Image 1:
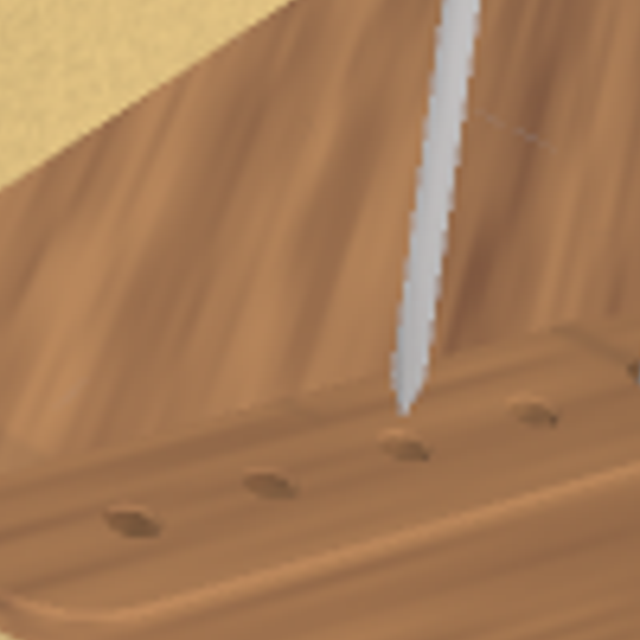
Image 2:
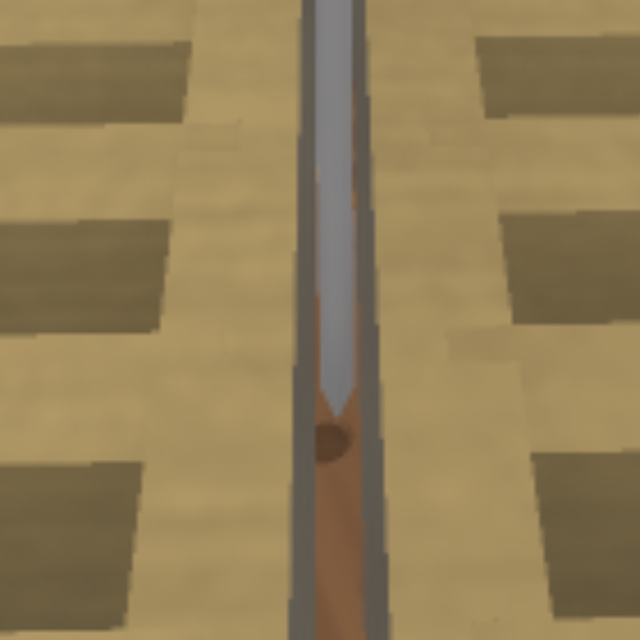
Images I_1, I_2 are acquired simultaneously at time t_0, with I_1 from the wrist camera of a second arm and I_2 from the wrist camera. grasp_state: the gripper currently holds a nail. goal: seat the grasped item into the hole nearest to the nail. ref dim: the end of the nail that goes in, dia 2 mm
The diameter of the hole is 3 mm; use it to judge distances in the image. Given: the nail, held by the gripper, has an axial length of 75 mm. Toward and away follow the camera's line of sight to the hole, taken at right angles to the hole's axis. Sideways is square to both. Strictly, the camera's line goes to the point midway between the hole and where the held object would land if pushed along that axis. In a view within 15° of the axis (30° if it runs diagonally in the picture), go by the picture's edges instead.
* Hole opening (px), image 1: (404, 445)
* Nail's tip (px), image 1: (403, 413)
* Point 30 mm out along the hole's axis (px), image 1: (525, 33)
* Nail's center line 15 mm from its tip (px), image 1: (430, 222)
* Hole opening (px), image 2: (324, 438)
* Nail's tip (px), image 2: (337, 415)
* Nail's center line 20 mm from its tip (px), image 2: (335, 191)
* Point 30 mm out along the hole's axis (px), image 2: (284, 38)
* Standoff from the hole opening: 3.3 mm
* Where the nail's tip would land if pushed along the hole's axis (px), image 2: (341, 455)
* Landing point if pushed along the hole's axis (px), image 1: (390, 455)

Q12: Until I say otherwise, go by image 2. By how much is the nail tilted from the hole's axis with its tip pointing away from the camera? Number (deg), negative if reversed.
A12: 9.4

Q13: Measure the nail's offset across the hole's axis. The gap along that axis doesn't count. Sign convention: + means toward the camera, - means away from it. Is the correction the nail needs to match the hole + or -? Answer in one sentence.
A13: The correction is -.

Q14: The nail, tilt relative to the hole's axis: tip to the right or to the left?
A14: Left

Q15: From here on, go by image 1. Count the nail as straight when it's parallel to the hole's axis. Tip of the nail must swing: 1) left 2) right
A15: 1

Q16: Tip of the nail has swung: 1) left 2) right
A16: 2

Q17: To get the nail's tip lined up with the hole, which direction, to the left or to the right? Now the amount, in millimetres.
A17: 0.6 mm right

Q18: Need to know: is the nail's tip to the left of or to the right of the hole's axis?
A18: Left
